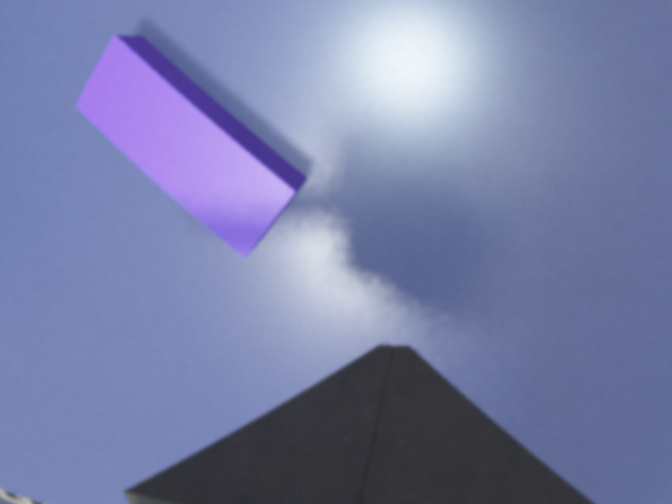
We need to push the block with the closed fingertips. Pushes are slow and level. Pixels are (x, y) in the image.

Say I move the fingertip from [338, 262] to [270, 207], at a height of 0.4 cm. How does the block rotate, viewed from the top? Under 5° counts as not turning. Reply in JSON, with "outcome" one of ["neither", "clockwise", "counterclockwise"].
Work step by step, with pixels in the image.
In the image, it goes mostly left.
The center of mass is at [186, 141]. Projected to the push's height, it's at [190, 139].
The push's line passes through the center of mass.
Pushing left, through the center of mass, slides it with almost no turn.
Answer: {"outcome": "neither"}
